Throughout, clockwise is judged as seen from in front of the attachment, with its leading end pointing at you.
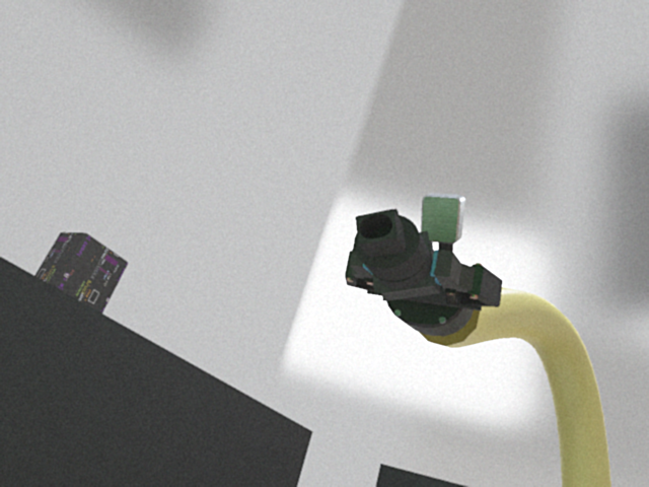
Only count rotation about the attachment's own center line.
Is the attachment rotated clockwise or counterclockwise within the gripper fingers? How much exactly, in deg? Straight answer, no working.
17° counterclockwise
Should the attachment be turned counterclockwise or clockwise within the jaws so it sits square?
clockwise
